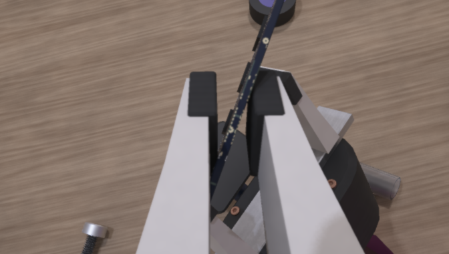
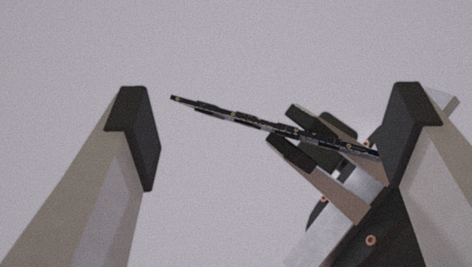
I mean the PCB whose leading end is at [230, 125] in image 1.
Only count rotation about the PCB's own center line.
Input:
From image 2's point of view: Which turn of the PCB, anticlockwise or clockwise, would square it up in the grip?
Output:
clockwise
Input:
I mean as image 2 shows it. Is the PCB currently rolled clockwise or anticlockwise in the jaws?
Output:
anticlockwise
